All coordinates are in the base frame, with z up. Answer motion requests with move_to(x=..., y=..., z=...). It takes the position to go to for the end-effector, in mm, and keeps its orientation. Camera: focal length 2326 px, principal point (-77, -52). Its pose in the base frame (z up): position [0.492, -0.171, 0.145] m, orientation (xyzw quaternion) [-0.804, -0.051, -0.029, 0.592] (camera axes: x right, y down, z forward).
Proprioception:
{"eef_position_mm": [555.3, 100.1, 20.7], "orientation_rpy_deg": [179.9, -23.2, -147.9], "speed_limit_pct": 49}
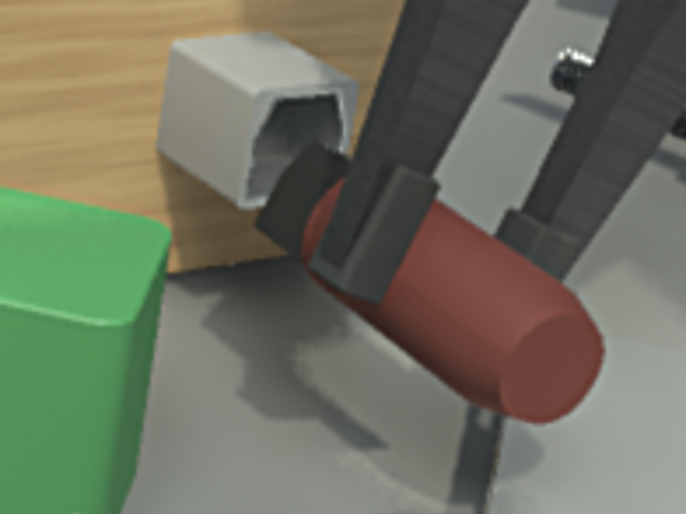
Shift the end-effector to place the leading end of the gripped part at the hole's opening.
move_to(x=554.1, y=110.4, z=23.8)

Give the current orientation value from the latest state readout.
[179.9, -23.2, -147.9]

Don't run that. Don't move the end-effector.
move_to(x=555.3, y=100.1, z=20.7)
